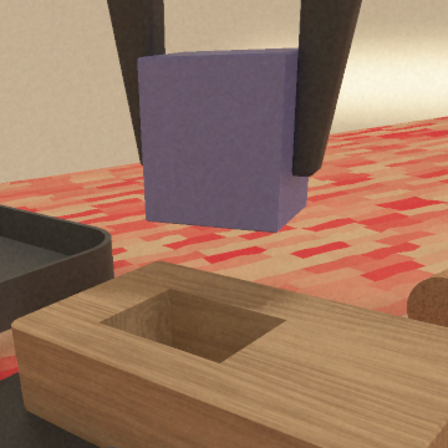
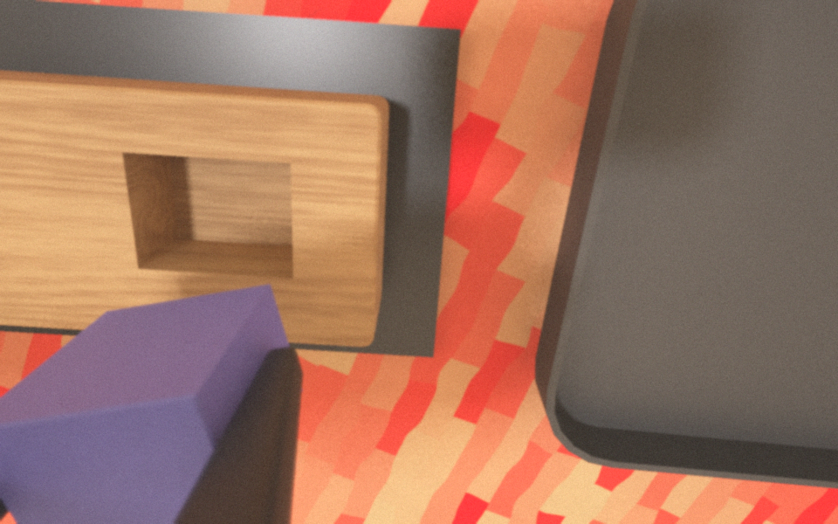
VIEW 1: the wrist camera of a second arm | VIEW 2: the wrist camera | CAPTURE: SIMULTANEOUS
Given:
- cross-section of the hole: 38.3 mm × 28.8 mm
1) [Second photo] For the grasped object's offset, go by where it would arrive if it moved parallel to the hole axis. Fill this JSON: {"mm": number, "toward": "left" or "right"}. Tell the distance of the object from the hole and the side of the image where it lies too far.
{"mm": 4.0, "toward": "right"}
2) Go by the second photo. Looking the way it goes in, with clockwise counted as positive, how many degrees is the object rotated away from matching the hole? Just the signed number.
-13.9
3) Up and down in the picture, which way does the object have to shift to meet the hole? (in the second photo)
Up
